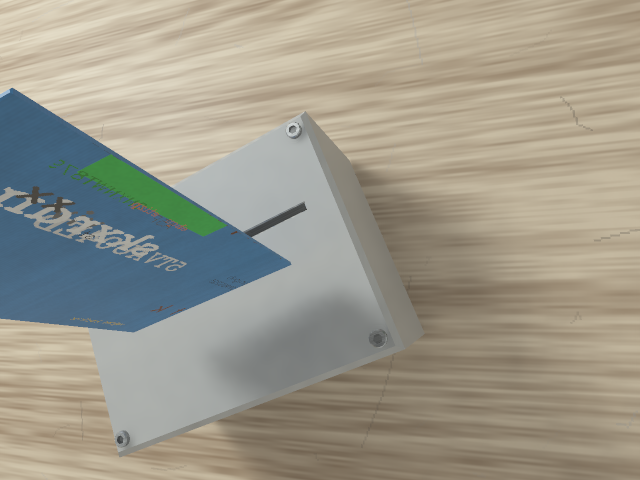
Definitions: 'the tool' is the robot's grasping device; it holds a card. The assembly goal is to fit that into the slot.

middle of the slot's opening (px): (232, 242)
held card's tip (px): (209, 298)
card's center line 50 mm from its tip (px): (75, 261)
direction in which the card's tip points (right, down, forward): [0.29, 0.26, 0.92]
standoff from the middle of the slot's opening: 13.0 mm
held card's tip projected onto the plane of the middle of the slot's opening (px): (232, 298)
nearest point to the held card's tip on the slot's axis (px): (210, 237)
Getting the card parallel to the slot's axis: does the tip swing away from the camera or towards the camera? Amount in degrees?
towards, 1°
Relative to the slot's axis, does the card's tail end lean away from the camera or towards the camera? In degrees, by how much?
towards, 1°
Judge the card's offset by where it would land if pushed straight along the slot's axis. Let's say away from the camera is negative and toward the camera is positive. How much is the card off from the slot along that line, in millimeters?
+2.7 mm
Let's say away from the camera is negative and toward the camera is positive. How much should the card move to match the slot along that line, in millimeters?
-2.7 mm
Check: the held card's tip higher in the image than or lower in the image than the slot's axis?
lower
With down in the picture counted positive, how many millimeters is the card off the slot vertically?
18.1 mm
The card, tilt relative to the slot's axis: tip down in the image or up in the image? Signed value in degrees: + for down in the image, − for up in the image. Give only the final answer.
8
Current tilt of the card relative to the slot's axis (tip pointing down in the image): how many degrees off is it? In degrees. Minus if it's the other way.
8
